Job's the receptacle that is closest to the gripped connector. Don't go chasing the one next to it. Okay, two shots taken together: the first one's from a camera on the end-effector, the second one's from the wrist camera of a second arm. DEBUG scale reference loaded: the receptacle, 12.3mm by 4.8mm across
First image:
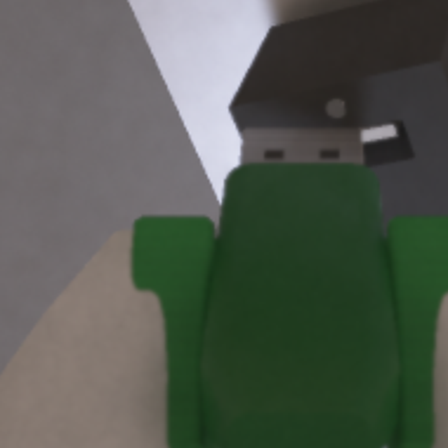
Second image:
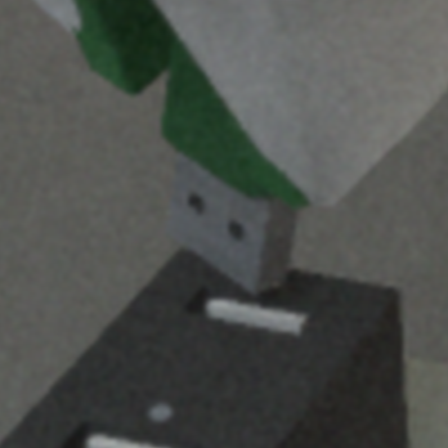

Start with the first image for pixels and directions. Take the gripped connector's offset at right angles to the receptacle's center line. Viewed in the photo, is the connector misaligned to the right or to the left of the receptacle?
Left
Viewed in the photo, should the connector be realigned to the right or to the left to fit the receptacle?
Right
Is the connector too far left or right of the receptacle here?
left
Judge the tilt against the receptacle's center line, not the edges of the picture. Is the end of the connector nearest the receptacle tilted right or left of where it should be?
left
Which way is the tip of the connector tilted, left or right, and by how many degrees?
Left, 9.9 degrees
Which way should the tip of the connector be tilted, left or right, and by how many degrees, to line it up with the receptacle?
Right, 9.9 degrees
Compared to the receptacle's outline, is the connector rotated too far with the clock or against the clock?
with
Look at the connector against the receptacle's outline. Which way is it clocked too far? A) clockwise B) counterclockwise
A
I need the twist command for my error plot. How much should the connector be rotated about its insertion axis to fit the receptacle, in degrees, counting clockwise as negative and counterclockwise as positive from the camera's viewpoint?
19.5°
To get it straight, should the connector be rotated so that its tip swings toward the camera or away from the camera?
Toward the camera
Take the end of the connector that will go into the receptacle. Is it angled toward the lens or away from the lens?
Away from the lens
